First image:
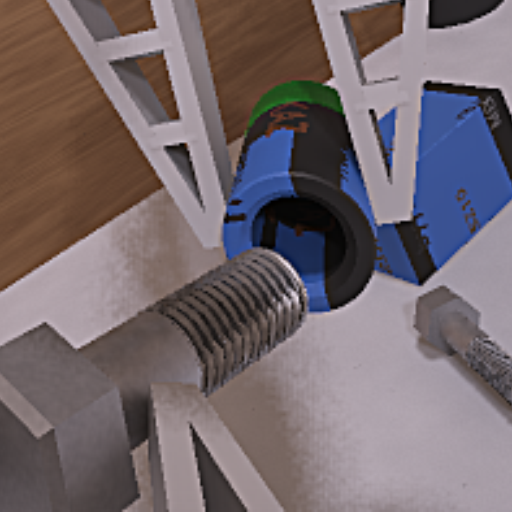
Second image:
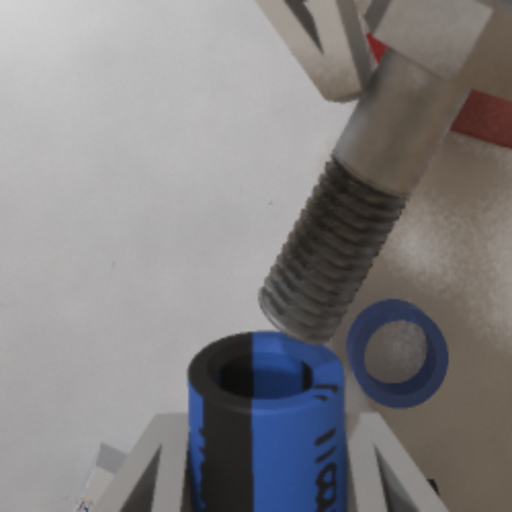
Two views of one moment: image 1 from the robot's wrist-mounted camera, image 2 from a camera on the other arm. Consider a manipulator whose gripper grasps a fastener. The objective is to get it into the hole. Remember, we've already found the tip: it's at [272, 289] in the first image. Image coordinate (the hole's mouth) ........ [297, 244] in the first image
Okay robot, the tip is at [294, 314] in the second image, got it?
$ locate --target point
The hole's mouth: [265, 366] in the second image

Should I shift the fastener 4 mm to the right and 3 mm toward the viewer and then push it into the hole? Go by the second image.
Not yet. That move goes the wrong way. Swing the fastener's rear end 26 degrees to the left and 10 degrees away from the viewer, pivoting on its tip. Move the fastener 4 mm to the left and 3 mm toward the viewer. Then guide it straight in.
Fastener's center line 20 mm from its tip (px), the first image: [184, 346]
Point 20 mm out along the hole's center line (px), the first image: [290, 322]
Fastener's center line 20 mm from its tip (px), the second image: [359, 195]
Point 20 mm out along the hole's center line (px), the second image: [262, 220]
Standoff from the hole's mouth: 6 mm
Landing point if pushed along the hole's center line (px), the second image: [295, 354]
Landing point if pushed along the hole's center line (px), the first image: [274, 268]
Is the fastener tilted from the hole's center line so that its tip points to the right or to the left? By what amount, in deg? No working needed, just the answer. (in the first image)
28 degrees right
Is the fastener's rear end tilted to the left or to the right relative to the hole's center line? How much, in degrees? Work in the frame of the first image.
28 degrees left
